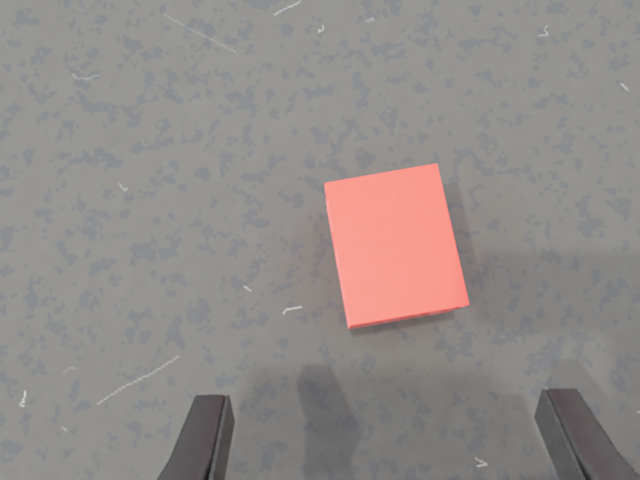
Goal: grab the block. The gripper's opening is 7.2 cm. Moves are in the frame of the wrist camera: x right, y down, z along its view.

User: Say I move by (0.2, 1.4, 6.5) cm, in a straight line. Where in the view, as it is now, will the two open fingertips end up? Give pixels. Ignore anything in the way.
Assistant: (269, 387) and (468, 384)

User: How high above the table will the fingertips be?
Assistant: -1.6 cm

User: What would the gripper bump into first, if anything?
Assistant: The table
